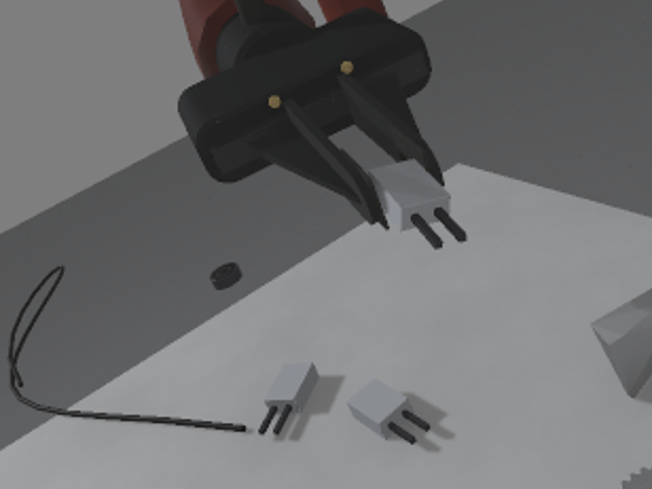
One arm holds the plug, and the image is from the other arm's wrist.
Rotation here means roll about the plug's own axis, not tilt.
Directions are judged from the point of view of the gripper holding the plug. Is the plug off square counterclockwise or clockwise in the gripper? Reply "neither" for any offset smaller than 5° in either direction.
Counterclockwise
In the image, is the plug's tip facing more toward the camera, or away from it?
Toward
